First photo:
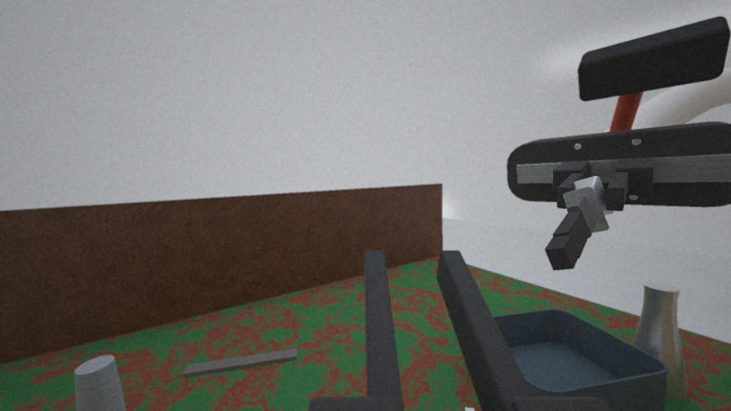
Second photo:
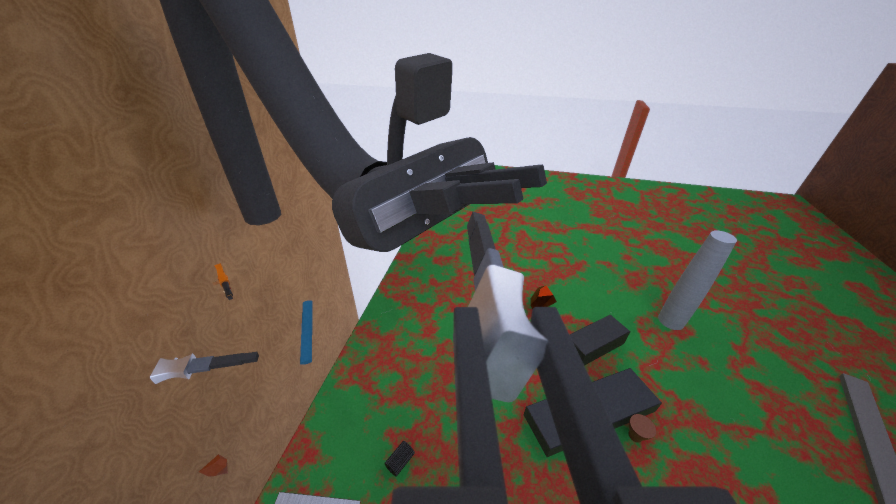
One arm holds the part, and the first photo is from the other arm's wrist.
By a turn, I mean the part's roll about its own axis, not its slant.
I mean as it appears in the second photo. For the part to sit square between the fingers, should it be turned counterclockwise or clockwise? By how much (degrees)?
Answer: Counterclockwise, 19 degrees
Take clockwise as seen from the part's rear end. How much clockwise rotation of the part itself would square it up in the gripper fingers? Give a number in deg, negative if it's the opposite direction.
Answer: -19
